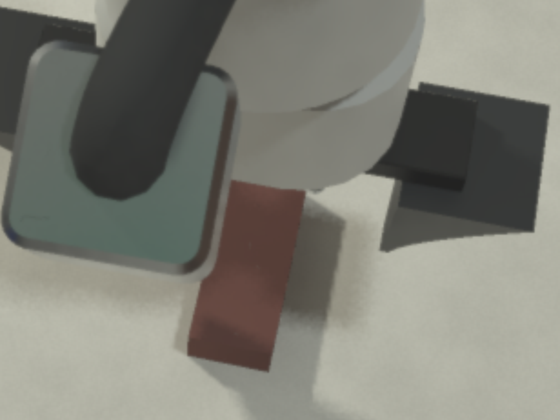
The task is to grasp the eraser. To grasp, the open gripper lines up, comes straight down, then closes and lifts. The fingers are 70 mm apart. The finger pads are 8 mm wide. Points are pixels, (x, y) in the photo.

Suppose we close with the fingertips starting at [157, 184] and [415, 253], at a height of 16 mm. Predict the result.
The fingers miss it, and close on air.
